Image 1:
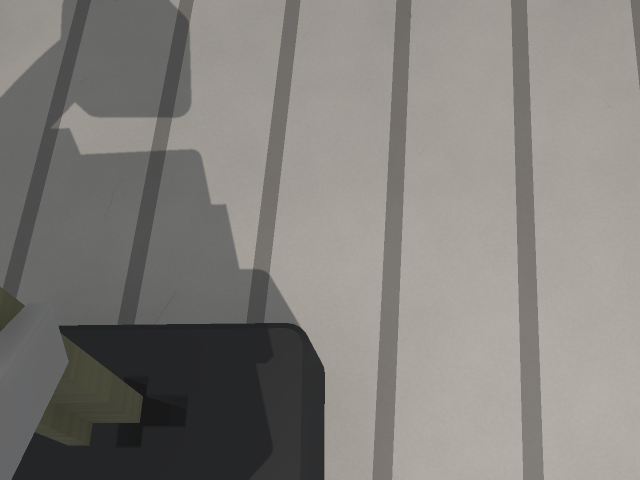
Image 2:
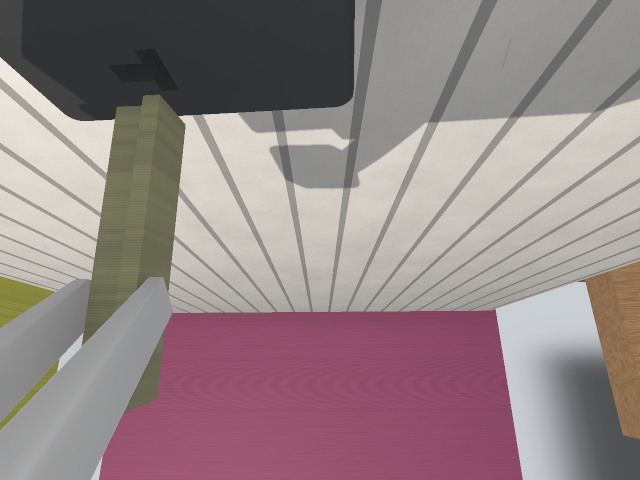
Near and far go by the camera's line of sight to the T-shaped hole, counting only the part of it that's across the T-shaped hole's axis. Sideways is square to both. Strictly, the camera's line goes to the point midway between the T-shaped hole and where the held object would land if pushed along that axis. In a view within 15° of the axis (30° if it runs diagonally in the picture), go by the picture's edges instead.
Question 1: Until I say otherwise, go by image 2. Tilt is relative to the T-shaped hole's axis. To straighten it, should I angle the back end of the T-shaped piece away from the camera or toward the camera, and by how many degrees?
Toward the camera, 7 degrees
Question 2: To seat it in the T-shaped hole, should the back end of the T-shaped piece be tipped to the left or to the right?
left
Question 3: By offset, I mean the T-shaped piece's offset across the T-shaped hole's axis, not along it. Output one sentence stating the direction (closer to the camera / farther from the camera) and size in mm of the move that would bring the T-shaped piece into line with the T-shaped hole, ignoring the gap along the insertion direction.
Move it 3.2 mm farther from the camera.
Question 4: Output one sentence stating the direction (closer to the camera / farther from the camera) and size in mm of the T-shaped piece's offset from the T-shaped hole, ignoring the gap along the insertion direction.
The T-shaped piece is 3.2 mm closer to the camera.
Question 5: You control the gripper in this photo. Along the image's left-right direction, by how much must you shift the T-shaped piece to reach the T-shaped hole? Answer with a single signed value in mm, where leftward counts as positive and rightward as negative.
+3.0 mm
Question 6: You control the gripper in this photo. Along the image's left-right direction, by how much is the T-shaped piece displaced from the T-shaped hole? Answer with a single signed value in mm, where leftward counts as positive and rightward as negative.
-3.0 mm
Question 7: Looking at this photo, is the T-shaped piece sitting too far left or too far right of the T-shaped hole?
It's sitting too far right.
